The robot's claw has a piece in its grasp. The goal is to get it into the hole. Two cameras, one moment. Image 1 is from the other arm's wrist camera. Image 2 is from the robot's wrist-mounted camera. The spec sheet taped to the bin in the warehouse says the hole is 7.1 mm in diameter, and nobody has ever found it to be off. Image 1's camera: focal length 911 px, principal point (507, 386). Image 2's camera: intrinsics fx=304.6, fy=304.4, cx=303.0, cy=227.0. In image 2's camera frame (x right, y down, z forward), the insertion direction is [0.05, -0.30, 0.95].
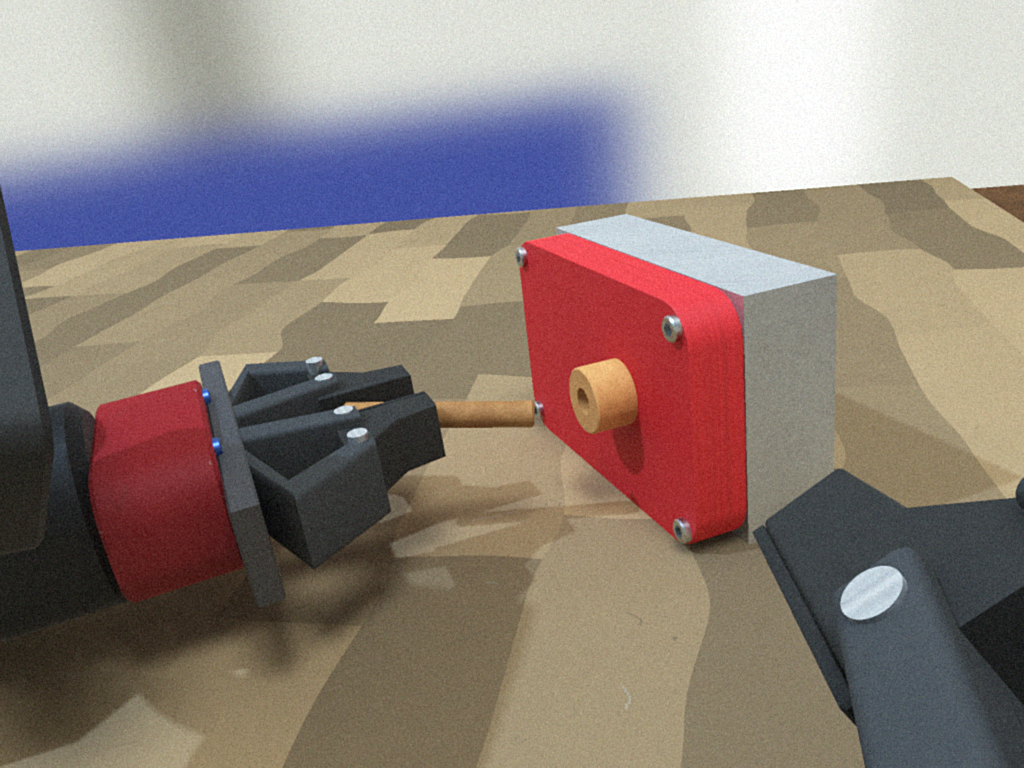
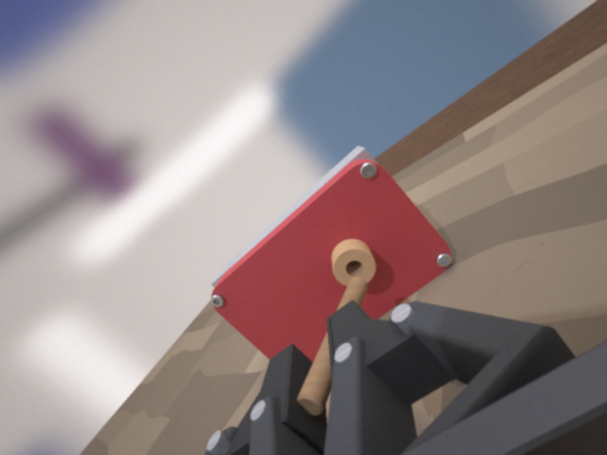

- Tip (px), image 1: (534, 413)
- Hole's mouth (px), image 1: (583, 401)
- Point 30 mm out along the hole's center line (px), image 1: (474, 429)
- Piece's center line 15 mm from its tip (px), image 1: (475, 414)
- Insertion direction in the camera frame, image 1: [0.93, -0.23, 0.30]
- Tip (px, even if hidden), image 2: (358, 284)
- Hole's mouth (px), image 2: (354, 268)
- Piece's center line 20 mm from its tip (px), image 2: (343, 322)
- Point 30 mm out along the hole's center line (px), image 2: (365, 308)
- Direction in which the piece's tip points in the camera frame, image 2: [0.39, -0.45, 0.80]
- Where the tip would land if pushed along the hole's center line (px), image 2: (354, 268)
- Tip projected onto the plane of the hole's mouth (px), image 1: (583, 401)
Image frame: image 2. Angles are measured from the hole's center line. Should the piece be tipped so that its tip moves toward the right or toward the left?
Its tip should move toward the left.
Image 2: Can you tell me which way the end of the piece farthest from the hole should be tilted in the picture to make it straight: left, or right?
Right
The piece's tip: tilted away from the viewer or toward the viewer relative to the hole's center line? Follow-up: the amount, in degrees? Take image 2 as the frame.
Toward, 5.5°
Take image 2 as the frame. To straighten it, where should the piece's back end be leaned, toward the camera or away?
It should be leaned toward the camera.
